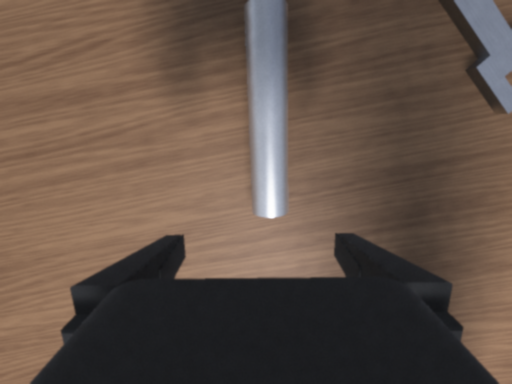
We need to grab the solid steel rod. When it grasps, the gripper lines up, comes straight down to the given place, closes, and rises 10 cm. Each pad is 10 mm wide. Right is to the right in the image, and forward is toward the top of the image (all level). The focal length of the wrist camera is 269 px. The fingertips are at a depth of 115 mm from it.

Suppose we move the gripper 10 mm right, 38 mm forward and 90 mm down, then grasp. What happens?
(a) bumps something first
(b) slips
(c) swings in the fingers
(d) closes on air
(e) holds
e

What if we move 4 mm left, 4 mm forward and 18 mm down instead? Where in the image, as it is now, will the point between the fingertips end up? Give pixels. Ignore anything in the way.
(251, 221)

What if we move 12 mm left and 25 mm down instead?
(236, 223)
